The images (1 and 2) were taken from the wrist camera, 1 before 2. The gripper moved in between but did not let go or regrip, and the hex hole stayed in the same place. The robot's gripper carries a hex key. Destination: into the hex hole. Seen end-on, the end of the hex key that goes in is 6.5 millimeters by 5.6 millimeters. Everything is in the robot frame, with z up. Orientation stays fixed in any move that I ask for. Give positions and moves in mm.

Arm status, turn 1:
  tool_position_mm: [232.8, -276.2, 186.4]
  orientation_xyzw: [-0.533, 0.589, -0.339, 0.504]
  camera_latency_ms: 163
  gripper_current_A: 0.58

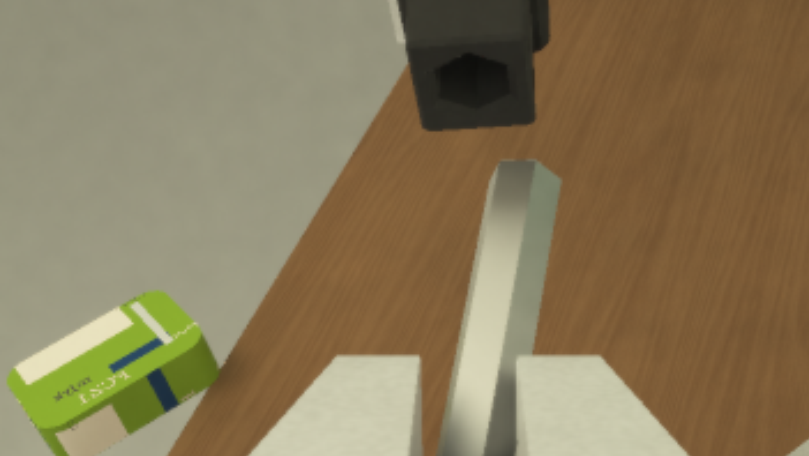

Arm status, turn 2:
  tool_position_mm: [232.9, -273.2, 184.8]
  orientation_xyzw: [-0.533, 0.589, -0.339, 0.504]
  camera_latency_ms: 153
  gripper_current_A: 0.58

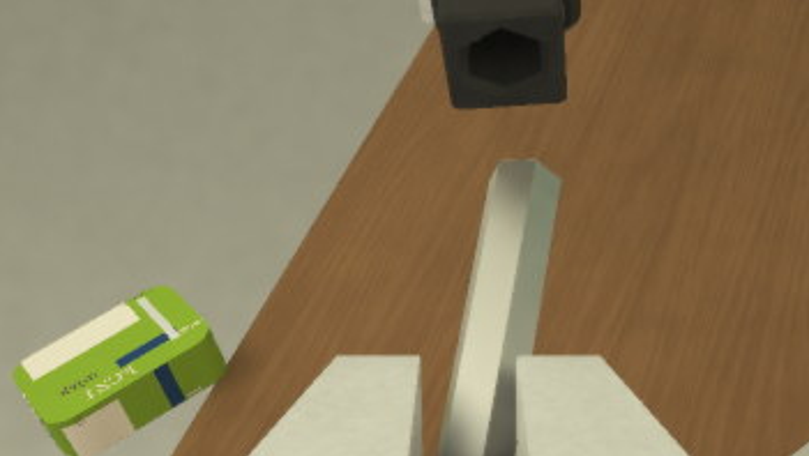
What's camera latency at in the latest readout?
153 ms
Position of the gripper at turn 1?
[232.8, -276.2, 186.4]
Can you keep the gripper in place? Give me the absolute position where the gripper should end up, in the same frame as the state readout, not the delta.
[232.9, -273.2, 184.8]
